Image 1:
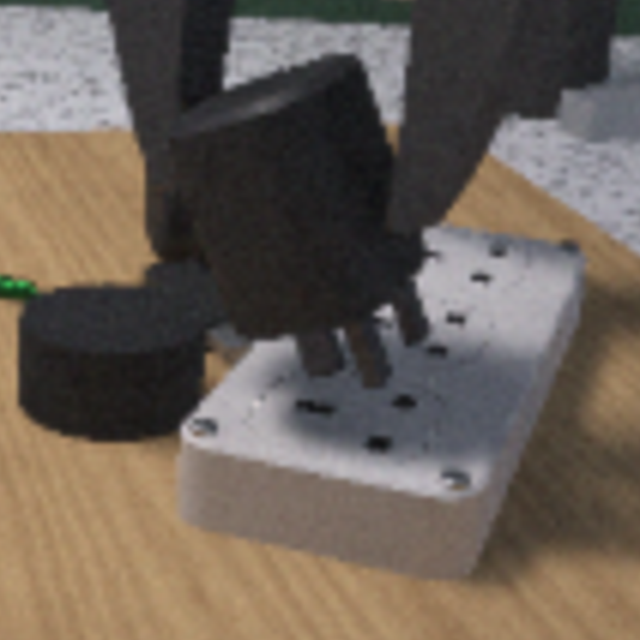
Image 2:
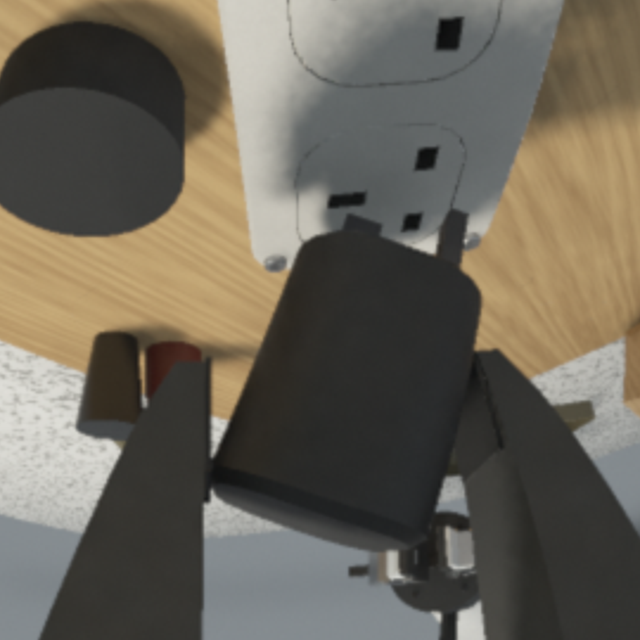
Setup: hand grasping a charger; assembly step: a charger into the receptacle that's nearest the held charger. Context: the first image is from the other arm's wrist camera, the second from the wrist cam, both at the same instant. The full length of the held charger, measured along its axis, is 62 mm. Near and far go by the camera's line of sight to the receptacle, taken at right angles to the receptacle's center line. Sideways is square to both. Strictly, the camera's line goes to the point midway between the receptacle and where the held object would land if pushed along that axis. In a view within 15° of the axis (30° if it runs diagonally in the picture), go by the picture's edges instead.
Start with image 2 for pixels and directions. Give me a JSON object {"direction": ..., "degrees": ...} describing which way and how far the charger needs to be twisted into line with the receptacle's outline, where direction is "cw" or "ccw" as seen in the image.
{"direction": "ccw", "degrees": 8}

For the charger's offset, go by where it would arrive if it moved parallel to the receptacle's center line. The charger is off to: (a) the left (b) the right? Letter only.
b

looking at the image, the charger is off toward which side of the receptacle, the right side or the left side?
the right side

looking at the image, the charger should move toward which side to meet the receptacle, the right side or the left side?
the left side

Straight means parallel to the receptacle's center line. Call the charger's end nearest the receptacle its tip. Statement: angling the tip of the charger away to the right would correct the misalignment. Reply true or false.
false
